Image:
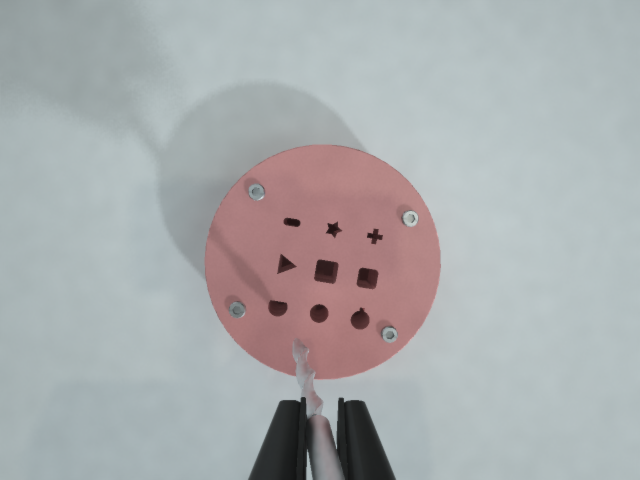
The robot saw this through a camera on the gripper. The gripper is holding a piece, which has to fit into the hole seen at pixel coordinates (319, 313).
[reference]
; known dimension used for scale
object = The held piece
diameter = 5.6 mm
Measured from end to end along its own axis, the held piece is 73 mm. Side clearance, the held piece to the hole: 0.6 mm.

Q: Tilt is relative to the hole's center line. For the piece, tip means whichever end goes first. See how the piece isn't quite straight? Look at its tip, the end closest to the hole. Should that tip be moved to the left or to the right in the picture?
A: Right

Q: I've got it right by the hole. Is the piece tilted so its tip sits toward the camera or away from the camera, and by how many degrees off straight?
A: Tip toward the camera, 5.1°

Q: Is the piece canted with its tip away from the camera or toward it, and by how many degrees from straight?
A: Tip toward the camera, 5.1°

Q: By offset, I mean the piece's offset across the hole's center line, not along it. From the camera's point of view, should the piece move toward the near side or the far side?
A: Toward the near side.

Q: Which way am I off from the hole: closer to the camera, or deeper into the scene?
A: Deeper into the scene.

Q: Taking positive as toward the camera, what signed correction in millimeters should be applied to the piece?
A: +8.1 mm

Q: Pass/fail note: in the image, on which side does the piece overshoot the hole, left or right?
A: Left
